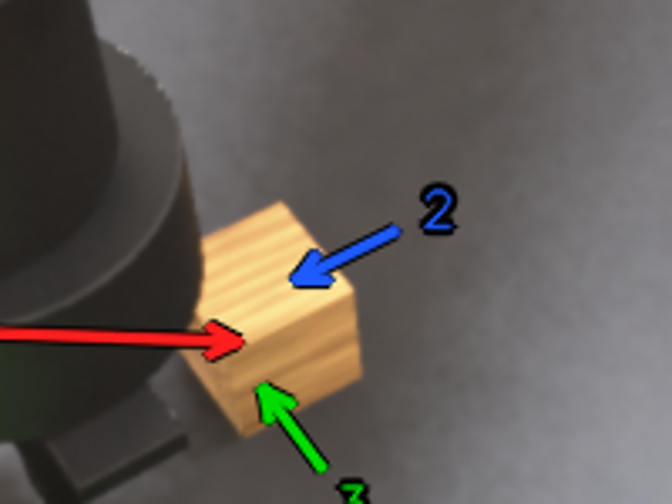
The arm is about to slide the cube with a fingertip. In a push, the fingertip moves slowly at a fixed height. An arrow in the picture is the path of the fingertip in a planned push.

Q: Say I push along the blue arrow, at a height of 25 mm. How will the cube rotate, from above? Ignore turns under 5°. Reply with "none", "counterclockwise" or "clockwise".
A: none
